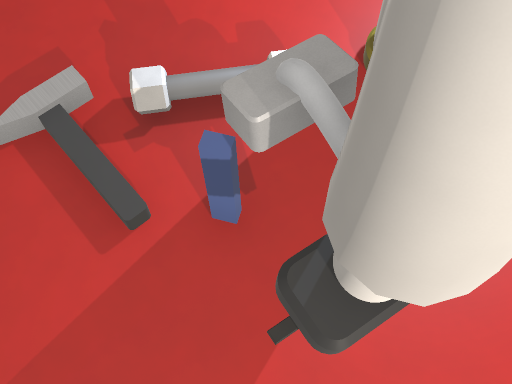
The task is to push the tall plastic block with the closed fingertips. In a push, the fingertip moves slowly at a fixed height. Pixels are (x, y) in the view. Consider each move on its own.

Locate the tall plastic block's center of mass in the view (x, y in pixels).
[222, 181]

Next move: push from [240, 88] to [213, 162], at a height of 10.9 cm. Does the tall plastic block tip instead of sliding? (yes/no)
yes

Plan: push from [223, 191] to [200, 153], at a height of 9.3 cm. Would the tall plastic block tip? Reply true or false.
true
